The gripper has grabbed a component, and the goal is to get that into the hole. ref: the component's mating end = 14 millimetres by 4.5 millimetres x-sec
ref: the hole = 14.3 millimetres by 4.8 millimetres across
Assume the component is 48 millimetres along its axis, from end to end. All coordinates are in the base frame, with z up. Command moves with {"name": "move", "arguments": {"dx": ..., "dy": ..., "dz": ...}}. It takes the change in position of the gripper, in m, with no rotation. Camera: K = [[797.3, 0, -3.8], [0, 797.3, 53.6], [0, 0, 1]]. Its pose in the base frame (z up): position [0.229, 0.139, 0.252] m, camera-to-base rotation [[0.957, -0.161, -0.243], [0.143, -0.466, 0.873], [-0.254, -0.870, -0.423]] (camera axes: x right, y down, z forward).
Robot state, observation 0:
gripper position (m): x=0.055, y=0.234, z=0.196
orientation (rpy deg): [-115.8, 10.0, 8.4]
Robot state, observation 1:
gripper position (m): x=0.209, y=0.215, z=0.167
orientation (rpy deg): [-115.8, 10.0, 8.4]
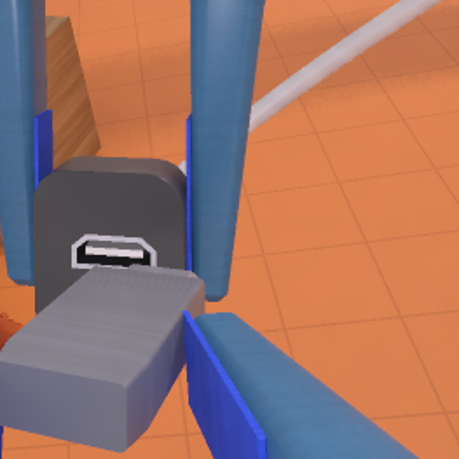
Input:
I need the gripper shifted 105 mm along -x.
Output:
{"name": "move", "arguments": {"dx": -0.105, "dy": 0.000, "dz": 0.000}}
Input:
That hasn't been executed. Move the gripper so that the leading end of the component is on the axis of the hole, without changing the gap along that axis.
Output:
{"name": "move", "arguments": {"dx": -0.011, "dy": 0.001, "dz": 0.000}}
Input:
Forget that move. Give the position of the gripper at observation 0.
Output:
x=0.055, y=0.234, z=0.196
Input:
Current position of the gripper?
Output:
x=0.209, y=0.215, z=0.167
